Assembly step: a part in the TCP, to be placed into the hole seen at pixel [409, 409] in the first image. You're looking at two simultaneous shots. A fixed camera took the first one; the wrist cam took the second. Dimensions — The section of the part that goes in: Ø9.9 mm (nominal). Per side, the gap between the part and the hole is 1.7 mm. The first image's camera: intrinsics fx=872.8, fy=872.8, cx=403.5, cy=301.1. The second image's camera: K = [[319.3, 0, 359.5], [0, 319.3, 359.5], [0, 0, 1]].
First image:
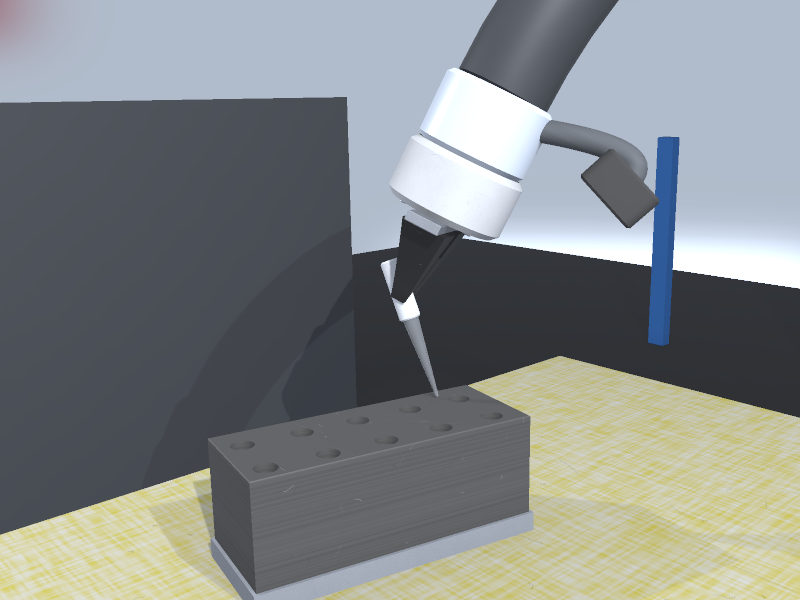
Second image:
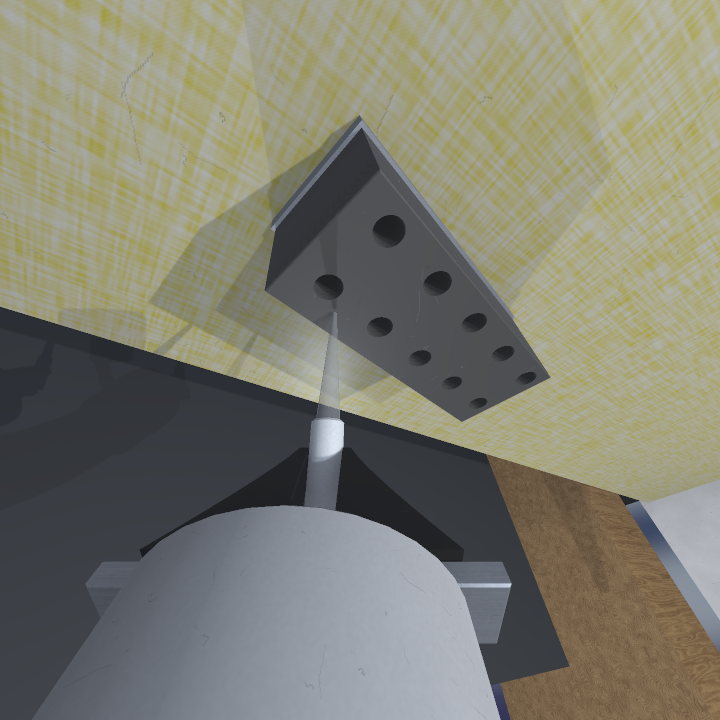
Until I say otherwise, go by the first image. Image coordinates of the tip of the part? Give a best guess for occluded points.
[437, 396]
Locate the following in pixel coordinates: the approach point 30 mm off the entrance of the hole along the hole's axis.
[409, 361]
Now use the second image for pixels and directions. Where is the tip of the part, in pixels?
[334, 312]
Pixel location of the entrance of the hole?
[379, 327]
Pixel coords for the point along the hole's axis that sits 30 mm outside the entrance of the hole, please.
[389, 371]
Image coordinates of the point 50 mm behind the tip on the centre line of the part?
[328, 418]
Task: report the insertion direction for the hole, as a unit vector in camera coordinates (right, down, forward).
[-0.10, -0.73, 0.68]
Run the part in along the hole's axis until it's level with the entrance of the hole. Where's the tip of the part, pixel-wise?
[334, 311]
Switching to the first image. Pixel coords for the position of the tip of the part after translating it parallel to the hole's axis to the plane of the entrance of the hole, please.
[437, 398]
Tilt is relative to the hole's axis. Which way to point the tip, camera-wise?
Away from the camera.
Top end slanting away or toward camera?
away
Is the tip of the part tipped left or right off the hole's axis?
Right
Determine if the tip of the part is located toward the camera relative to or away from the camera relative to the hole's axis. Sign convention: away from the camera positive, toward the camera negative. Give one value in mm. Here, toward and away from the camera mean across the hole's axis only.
19.0
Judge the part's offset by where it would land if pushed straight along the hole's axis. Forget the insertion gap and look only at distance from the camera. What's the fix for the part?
Move it toward the camera.
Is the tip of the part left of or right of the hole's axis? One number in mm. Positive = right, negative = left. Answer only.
16.9
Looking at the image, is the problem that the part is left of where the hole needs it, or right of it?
It's right of it.
